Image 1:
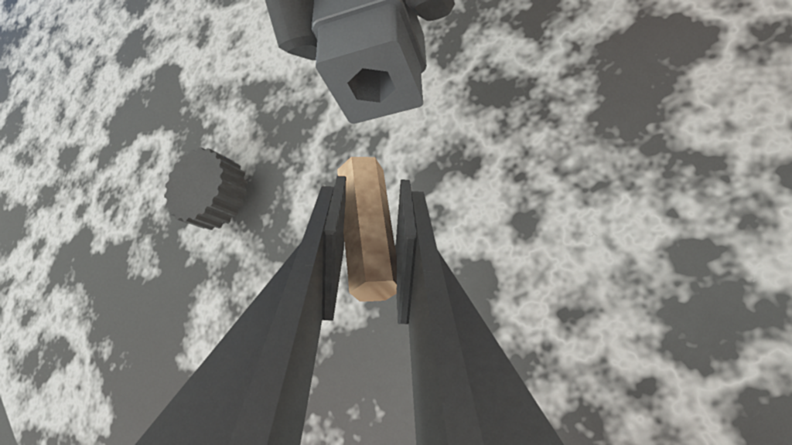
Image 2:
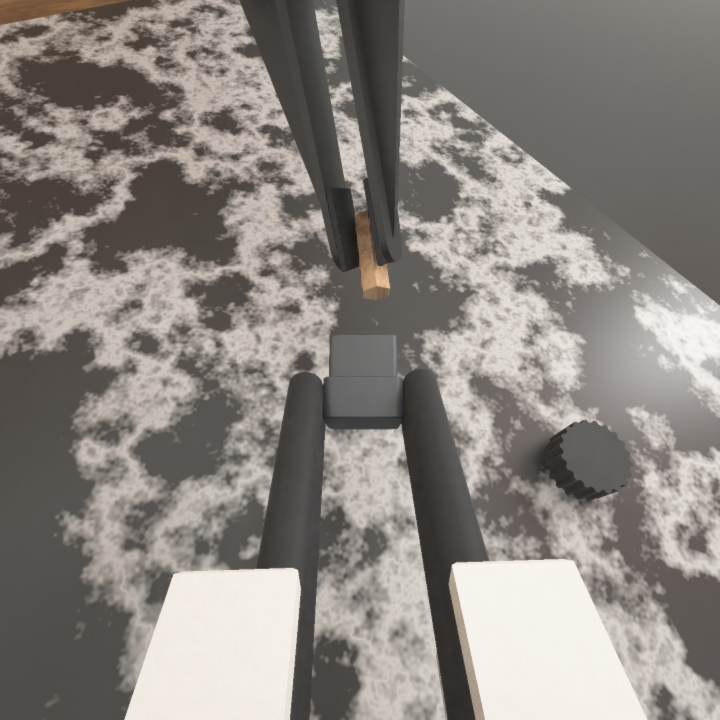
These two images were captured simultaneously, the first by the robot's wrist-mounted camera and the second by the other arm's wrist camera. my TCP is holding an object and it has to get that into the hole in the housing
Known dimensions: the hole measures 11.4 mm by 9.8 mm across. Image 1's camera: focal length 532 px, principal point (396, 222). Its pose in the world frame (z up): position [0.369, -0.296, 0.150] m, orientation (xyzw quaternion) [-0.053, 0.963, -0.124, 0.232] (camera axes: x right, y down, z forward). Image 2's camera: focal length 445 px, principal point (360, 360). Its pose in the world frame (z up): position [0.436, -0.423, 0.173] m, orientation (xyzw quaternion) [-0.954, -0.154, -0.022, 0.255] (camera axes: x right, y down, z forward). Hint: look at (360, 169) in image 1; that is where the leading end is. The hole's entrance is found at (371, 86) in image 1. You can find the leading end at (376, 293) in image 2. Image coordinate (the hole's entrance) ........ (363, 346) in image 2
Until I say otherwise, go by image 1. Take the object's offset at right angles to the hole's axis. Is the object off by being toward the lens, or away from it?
Away from the lens, 5.6 mm.
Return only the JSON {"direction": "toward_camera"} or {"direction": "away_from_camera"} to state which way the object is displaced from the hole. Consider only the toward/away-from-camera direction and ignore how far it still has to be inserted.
{"direction": "away_from_camera"}
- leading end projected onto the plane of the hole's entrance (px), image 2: (376, 350)
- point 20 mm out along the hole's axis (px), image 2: (363, 287)
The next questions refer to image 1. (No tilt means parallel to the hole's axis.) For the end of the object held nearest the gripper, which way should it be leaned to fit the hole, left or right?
left
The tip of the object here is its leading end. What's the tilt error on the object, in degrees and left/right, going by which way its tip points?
6° left
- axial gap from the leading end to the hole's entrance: 19.8 mm
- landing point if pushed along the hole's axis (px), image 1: (361, 103)
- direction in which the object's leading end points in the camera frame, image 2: [0.10, 0.94, -0.32]
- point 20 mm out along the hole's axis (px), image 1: (371, 154)
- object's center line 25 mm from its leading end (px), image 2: (368, 228)
